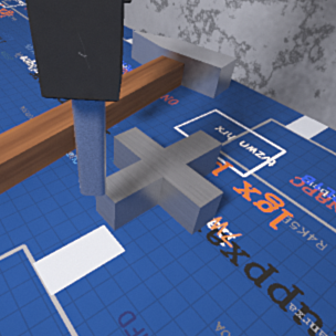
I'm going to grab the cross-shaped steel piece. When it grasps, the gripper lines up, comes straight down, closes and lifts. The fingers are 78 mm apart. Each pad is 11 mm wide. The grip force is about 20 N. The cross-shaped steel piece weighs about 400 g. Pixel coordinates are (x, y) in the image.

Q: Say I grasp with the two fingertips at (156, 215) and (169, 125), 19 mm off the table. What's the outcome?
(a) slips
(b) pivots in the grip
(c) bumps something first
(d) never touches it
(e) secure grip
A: e
